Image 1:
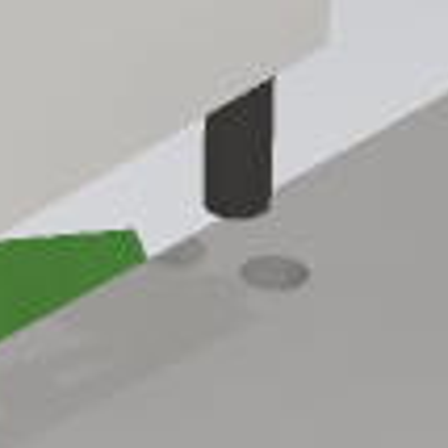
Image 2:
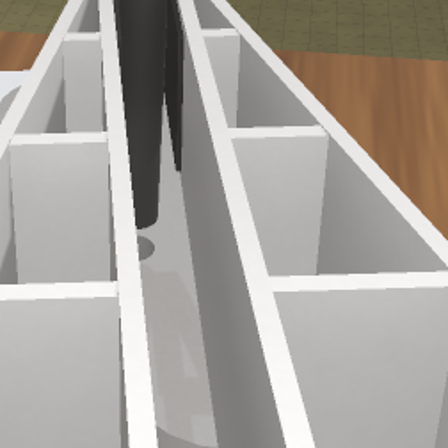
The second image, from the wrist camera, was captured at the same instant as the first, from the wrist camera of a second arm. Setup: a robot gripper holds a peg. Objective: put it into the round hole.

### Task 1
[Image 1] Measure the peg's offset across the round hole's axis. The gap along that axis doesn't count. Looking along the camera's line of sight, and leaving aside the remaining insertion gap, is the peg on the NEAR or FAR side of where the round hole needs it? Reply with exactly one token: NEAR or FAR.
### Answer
NEAR
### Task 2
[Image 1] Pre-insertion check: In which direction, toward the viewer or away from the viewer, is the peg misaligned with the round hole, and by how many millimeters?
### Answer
Toward the viewer, 3.0 mm
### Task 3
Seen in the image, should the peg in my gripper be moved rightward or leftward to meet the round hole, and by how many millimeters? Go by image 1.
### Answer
Rightward, 3.7 mm
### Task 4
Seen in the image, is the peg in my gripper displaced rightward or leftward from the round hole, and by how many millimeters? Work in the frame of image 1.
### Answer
Leftward, 3.7 mm
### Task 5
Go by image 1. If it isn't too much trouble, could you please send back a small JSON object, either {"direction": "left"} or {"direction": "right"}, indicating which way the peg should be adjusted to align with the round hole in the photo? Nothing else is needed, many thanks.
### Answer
{"direction": "right"}
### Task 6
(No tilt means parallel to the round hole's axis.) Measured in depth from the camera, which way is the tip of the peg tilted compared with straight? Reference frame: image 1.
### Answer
Away from the camera
